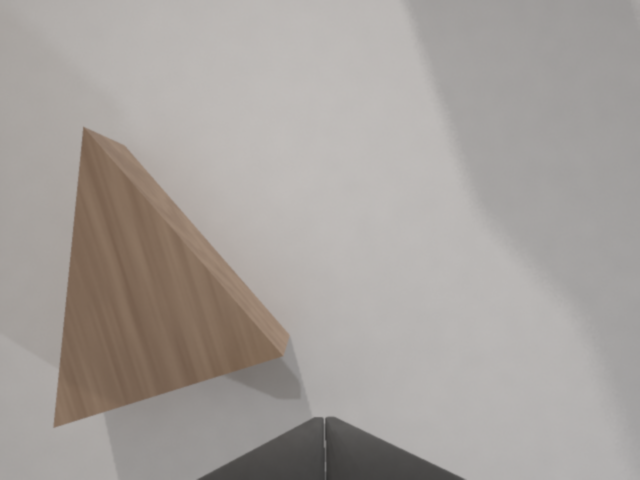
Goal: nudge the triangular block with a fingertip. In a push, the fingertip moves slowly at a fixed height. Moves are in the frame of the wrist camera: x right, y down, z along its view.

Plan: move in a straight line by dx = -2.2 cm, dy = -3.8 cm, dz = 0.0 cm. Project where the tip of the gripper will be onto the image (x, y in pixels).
[255, 306]

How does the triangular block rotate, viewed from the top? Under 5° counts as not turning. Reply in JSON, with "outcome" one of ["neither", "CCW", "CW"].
{"outcome": "CCW"}
